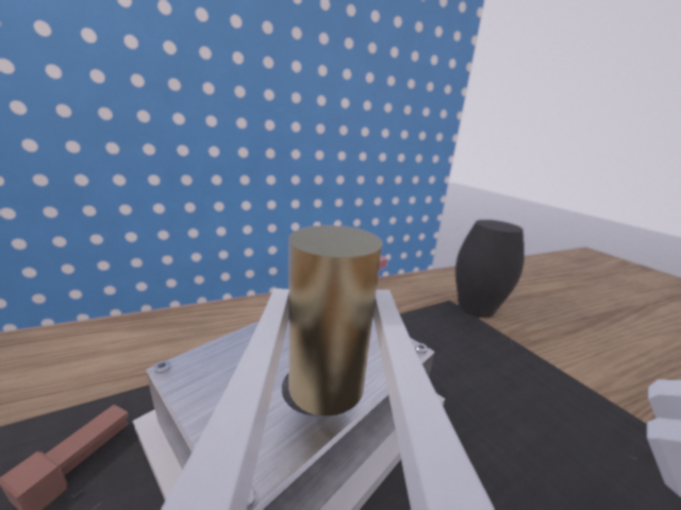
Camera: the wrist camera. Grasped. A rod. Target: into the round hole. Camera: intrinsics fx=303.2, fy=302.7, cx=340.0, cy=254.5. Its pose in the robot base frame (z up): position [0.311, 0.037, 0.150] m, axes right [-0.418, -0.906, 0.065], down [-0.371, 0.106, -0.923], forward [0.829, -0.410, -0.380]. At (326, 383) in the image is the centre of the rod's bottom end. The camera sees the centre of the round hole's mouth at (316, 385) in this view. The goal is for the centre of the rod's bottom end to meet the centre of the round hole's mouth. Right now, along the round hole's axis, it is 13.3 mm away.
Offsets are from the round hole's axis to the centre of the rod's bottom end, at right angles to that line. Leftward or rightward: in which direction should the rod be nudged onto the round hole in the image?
Leftward

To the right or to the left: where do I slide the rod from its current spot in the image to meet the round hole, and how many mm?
To the left, 4.4 mm

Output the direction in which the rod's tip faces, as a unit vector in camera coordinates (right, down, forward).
[-0.06, 0.92, 0.38]

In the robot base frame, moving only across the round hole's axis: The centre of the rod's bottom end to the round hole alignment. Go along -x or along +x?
+x

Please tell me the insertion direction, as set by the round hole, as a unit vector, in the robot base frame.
[0.00, 0.00, -1.00]

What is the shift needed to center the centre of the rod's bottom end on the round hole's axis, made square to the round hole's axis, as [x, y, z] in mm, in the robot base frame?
[12.2, -0.6, 0.0]

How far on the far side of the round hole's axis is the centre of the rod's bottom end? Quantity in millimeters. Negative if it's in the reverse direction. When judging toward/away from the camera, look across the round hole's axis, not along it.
-11.4

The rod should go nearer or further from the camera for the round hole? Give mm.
Further, 11.4 mm.

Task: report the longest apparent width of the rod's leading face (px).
75 px

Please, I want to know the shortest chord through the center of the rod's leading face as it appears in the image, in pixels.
58 px

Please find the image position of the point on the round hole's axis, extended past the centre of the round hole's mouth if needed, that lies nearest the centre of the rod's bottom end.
(317, 362)

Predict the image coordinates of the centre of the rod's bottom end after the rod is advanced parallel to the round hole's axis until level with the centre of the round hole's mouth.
(325, 407)

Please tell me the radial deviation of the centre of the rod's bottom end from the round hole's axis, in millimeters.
12.3 mm
